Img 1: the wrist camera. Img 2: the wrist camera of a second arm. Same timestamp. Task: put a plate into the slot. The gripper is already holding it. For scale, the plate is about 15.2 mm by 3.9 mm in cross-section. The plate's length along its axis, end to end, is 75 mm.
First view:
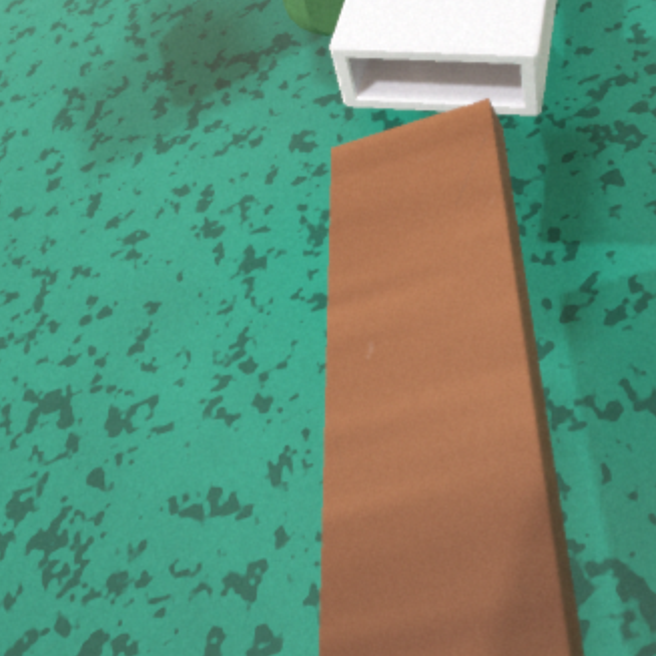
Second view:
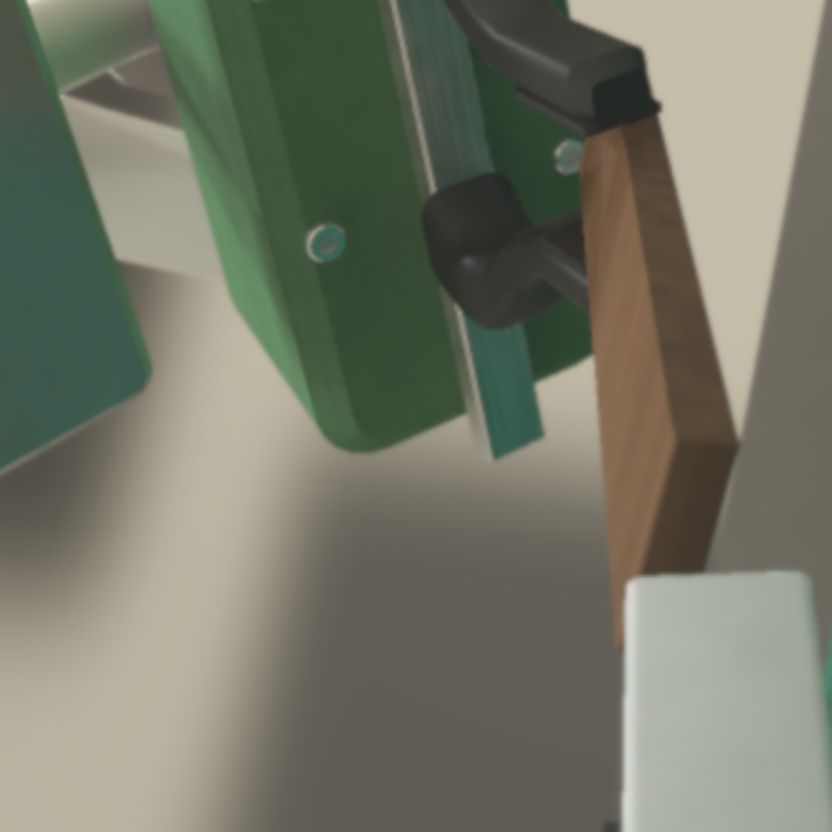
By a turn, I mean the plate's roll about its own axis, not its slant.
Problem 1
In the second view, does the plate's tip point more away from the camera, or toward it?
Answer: Toward

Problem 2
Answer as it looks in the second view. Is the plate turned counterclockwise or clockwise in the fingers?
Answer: Clockwise

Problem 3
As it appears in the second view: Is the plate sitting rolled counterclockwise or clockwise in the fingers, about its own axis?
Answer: Clockwise

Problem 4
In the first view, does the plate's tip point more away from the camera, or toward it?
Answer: Away

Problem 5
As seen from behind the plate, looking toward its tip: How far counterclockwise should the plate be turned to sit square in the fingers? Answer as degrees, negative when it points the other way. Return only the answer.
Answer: -21
